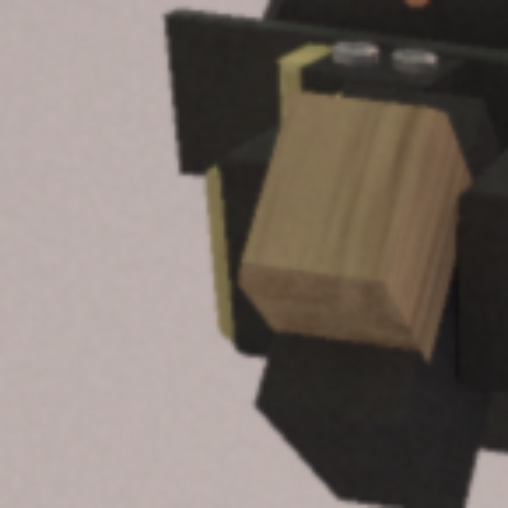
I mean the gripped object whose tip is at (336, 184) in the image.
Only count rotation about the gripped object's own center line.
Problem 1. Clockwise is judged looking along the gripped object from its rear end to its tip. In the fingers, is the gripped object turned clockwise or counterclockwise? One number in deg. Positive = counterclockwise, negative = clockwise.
0.0
